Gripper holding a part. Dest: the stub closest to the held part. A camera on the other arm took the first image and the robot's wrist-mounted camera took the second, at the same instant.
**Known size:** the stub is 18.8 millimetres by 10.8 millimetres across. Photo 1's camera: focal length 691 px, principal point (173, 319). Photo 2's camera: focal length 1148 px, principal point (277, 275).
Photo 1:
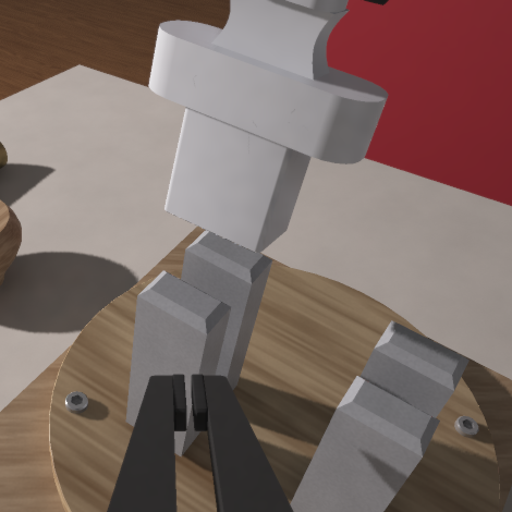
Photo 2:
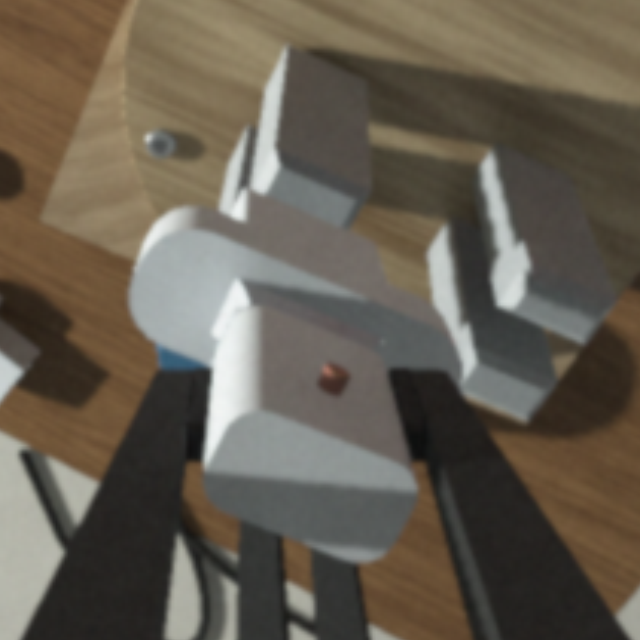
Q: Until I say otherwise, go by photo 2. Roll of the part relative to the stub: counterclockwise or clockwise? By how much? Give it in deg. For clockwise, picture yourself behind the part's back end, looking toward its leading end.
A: 1 degree counterclockwise

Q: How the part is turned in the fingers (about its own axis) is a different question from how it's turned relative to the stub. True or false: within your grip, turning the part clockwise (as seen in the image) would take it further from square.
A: True

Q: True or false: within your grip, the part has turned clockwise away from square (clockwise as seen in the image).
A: True

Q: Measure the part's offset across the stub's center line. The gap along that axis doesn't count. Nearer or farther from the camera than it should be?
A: farther

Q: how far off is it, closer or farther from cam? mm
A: farther, 4.9 mm

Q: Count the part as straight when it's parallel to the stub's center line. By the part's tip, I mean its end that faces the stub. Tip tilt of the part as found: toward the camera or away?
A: As found, the tip is tilted 13° away from the camera.

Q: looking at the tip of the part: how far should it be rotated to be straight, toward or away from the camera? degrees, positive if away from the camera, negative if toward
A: -13°

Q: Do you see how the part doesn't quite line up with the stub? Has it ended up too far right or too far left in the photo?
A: It's ended up too far left.

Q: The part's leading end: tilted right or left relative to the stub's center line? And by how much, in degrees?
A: 3 degrees left
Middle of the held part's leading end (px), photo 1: (226, 220)
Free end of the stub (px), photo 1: (230, 248)
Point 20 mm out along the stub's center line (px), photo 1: (245, 182)
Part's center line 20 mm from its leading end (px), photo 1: (248, 136)
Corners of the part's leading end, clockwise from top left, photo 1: (162, 210), (197, 189), (288, 230), (258, 255)
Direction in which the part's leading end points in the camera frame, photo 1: [-0.19, 0.79, 0.58]
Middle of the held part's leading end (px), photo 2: (291, 257)
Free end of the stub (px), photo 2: (309, 199)
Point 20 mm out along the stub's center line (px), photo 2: (306, 256)
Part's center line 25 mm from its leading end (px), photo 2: (295, 308)
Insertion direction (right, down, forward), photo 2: [0.05, -0.51, 0.86]
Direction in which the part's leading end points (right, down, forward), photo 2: [-0.01, -0.31, 0.95]
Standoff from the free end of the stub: 12.3 mm
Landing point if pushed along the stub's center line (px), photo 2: (294, 223)
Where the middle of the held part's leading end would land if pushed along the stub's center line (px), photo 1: (217, 260)

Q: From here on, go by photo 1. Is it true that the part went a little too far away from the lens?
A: No
